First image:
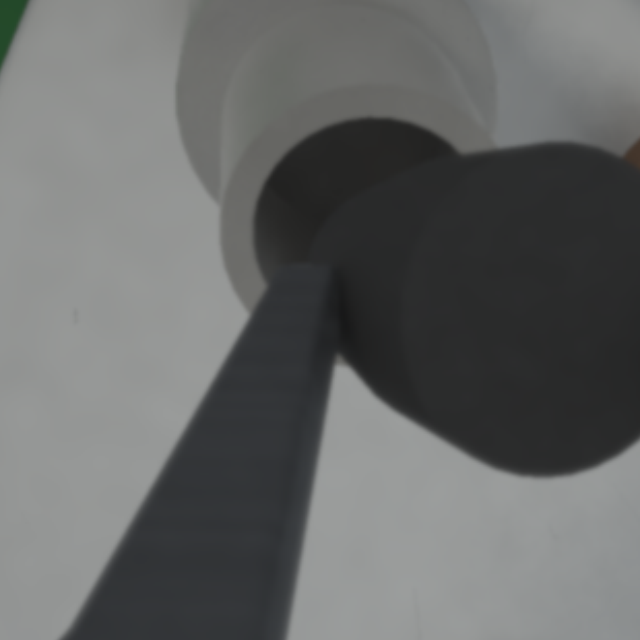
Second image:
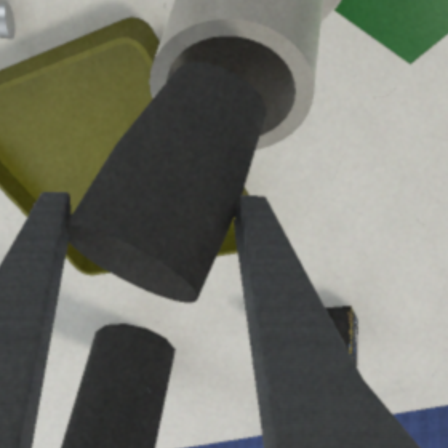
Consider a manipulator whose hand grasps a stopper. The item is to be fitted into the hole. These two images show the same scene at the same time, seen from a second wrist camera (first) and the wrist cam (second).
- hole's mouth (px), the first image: (372, 233)
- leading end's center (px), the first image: (393, 279)
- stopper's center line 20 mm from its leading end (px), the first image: (479, 296)
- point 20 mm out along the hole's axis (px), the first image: (395, 320)
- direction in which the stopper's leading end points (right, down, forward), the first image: [-0.39, -0.15, 0.91]
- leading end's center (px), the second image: (218, 97)
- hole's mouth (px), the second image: (229, 92)
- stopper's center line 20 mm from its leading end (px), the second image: (167, 193)
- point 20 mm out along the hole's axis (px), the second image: (212, 171)
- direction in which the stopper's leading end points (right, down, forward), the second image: [0.46, -0.86, 0.24]
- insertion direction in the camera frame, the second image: [0.23, -0.79, 0.57]
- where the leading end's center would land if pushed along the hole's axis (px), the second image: (223, 78)
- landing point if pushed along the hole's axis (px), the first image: (388, 259)

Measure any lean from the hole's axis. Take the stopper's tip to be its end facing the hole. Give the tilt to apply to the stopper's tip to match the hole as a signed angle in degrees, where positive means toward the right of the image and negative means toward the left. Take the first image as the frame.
+18°

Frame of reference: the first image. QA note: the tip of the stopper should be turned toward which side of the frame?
Right

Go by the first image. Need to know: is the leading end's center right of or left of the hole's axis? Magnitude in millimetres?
right, 0.8 mm

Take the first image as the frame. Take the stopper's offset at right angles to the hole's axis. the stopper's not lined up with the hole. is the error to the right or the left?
to the right

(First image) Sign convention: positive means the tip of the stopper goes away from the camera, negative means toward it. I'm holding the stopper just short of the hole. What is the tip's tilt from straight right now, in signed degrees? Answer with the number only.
15

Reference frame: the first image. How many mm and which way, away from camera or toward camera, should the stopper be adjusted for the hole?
3.0 mm toward the camera.

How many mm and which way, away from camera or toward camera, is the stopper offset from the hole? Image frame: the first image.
3.0 mm away from the camera.
